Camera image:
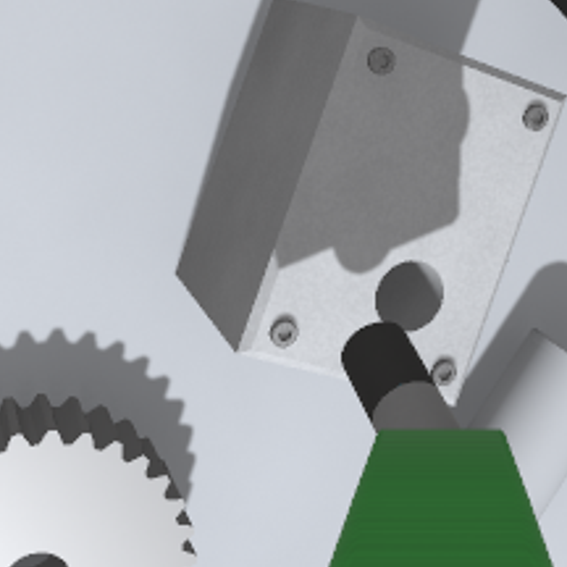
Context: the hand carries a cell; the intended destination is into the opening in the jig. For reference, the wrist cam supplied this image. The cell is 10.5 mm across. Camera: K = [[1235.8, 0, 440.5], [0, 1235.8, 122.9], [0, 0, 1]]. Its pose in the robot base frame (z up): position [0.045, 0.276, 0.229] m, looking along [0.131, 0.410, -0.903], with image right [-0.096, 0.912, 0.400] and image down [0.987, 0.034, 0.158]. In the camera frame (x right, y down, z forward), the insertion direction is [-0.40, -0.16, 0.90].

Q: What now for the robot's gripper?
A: Tilt the cell's back end 21° toward the top of the picture, pivoting on its tip. Move the cell 12.4 mm right and 1.5 mm toward the top of the picture. Then slide it straight in.
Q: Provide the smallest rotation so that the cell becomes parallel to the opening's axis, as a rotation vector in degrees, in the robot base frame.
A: [3, -20, 0]
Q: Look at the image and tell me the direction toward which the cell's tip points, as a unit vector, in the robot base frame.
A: [-0.35, -0.05, -0.94]
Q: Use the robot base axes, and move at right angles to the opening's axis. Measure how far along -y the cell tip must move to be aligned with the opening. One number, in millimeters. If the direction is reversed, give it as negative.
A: -12.2
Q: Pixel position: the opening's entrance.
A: (409,296)
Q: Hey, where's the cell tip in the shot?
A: (373,347)
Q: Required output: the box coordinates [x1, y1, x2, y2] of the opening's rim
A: [374, 260, 443, 332]
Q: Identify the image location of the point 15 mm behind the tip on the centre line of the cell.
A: (410,416)
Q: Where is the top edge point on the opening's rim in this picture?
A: (409,260)
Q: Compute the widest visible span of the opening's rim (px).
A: 75 px
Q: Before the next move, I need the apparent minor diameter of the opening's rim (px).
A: 65 px
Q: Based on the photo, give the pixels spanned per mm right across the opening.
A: 5.7
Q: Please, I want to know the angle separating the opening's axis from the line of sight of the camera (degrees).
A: 28°
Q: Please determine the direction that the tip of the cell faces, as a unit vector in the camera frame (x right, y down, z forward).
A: [-0.38, -0.49, 0.78]
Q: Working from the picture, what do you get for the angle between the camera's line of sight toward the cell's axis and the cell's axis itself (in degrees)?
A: 46°
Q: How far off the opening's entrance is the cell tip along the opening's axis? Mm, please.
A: 16.4 mm
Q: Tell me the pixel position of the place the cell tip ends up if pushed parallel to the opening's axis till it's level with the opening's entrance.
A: (337,314)
